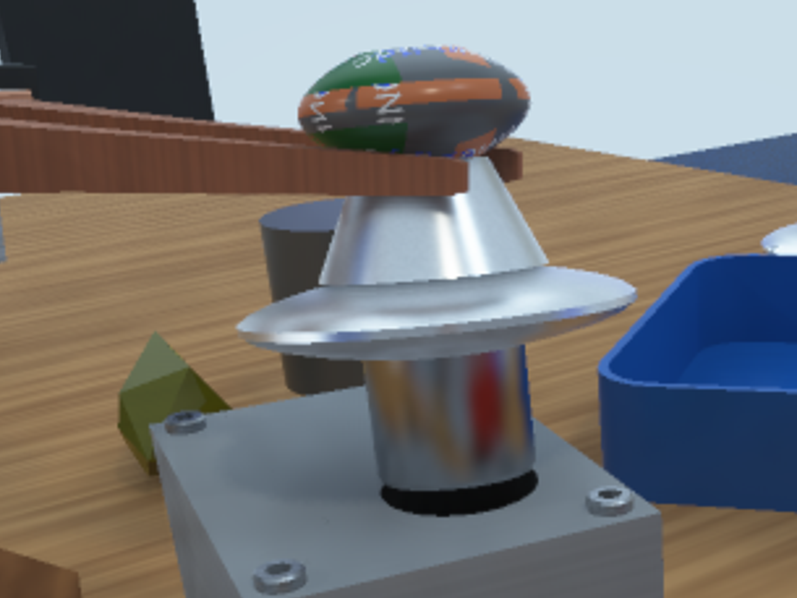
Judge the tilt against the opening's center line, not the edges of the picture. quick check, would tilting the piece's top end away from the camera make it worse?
yes
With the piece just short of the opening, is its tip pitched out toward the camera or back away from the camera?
Out toward the camera
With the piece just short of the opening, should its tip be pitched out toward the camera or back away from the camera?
Back away from the camera
